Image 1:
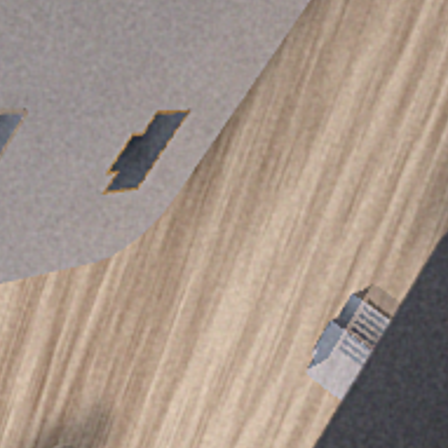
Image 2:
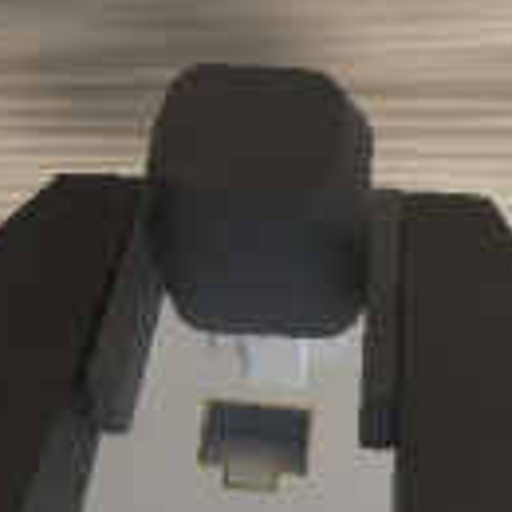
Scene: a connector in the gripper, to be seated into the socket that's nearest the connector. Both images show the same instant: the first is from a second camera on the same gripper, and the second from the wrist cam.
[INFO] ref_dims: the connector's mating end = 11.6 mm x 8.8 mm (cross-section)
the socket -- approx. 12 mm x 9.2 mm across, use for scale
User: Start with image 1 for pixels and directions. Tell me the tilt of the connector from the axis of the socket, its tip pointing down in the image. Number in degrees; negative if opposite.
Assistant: 6
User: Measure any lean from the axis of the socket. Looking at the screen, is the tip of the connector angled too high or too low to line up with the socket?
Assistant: Too low
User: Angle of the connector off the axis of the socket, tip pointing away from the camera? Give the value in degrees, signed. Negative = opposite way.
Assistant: 3
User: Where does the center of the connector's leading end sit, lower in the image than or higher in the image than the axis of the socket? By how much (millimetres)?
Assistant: 0.0 mm
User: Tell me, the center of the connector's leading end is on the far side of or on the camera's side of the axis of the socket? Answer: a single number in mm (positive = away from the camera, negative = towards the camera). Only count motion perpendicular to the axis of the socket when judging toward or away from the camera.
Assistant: 2.3
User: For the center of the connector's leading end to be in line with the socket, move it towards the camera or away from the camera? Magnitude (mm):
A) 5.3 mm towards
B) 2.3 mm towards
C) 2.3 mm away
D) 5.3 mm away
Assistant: B
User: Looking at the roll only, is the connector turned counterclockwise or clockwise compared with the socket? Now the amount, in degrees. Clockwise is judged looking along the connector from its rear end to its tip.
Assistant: 1° counterclockwise
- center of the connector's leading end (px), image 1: (339,327)
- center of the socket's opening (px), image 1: (146,151)
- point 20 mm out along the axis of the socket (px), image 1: (262,257)
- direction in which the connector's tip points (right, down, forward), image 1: [-0.79, -0.55, 0.28]
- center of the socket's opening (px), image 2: (255,436)
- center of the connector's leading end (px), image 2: (281,328)
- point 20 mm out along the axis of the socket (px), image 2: (263,387)
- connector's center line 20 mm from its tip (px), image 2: (268,237)
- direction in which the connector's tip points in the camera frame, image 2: [-0.01, 0.48, 0.88]
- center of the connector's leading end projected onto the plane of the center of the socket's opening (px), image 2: (266,419)
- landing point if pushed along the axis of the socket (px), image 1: (151,156)
